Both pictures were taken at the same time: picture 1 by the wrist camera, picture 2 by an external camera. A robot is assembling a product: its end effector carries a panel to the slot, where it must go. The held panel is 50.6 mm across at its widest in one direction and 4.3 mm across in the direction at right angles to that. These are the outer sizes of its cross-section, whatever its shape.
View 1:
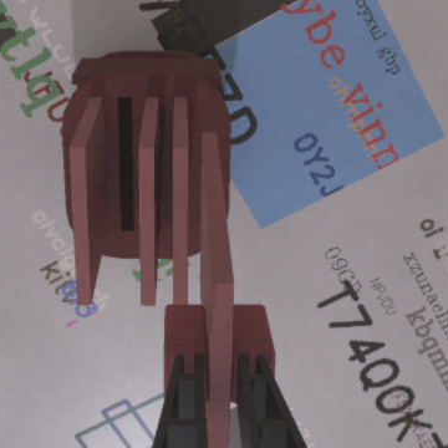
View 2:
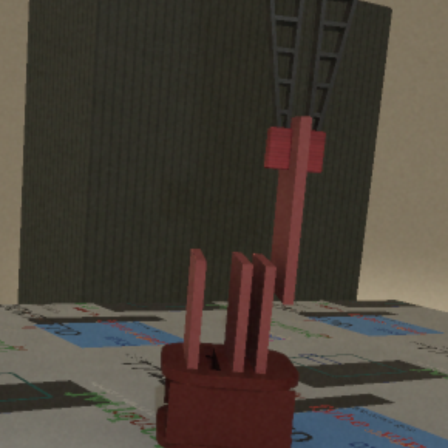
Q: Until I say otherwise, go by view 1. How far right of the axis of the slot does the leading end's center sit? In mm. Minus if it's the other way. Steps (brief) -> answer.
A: Leading end at (207, 208), slot at (126, 166)
Gap along the axis ≈ 30.3 mm
Pushed straight in, it lands at (204, 168)
Its miss has a component of 78.1 px right
Scale that way ≈ 2.83 px/mm
Offset = 78.1 / 2.83 = 27.6 mm
Answer: 27.6
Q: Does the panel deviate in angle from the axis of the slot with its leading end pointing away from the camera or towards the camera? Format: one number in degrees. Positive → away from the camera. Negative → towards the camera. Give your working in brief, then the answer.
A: If it were straight, the panel would be seen about 27° from end-on
It's seen about 29° from end-on
Its back end leans 29 - 27 = 2° away from the camera, so its leading end points towards the camera
Answer: -2
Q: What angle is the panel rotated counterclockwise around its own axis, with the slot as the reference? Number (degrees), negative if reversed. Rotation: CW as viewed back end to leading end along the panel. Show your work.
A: Across its leading end, its midline runs from (200, 208) to (214, 208)
Matched to the slot, that would run from (200, 208) to (214, 208)
So it's rolled about 0°
Answer: 0
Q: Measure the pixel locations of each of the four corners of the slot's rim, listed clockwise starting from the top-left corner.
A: (117, 97), (131, 97), (134, 231), (120, 231)
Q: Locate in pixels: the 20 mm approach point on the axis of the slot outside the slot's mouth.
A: (121, 191)
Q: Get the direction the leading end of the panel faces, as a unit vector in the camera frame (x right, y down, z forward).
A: [0.02, -0.29, 0.96]
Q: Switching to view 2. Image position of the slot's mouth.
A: (211, 357)
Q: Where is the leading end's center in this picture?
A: (280, 294)
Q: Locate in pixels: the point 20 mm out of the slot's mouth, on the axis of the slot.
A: (215, 313)
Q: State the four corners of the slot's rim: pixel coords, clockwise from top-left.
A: (202, 345), (213, 346), (221, 370), (209, 369)
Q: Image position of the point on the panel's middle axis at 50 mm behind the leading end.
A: (291, 178)
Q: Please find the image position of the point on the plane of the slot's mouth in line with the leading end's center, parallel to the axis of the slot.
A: (273, 362)
